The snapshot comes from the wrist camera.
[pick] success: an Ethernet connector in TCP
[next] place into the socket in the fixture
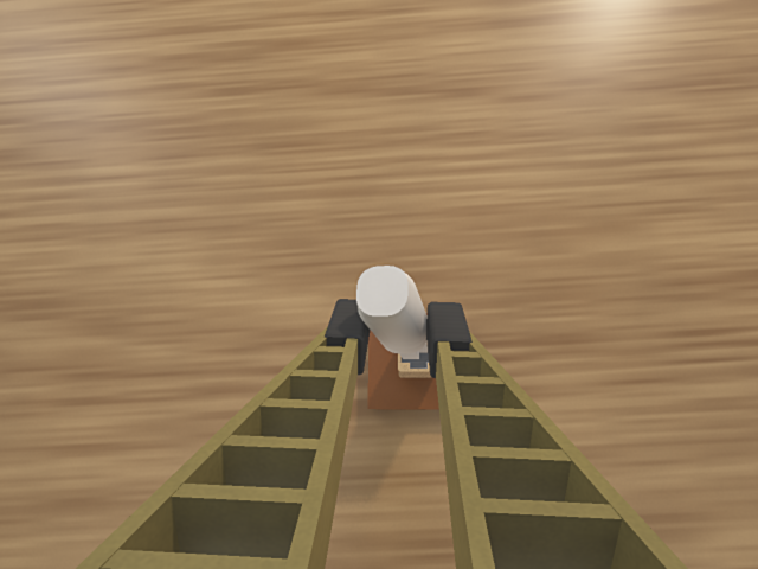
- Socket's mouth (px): (418, 351)

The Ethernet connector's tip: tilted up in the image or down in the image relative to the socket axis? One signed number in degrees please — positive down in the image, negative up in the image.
5.2

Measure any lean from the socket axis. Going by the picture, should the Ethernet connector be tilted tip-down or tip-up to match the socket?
tip-up
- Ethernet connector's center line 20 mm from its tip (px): (401, 325)
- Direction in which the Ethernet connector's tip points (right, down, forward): [0.20, 0.35, 0.92]

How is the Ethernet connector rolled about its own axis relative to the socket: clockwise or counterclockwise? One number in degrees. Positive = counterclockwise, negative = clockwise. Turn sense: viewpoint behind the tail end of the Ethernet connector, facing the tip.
-1.5
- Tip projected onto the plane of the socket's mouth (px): (410, 353)
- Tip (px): (411, 342)

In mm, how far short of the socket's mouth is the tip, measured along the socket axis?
Unclear from nearly end-on: about 16 to 36 mm. A look from the side would help.

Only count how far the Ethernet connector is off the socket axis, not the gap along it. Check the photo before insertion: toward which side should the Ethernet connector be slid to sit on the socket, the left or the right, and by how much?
The right, 2.9 mm
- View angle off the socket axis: 7.8°
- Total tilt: 10.1°
